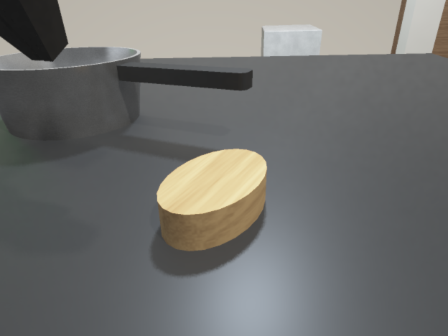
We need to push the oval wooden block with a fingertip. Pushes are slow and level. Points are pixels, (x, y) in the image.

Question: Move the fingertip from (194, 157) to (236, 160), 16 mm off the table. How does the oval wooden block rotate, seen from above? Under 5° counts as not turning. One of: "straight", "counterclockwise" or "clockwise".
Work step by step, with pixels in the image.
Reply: In the image, it goes mostly right.
The center of mass is at (216, 192). Projected to the push's height, it's at (215, 186).
The push's line passes above the center of mass.
Pushing right, above the center of mass, turns it clockwise.
Answer: clockwise
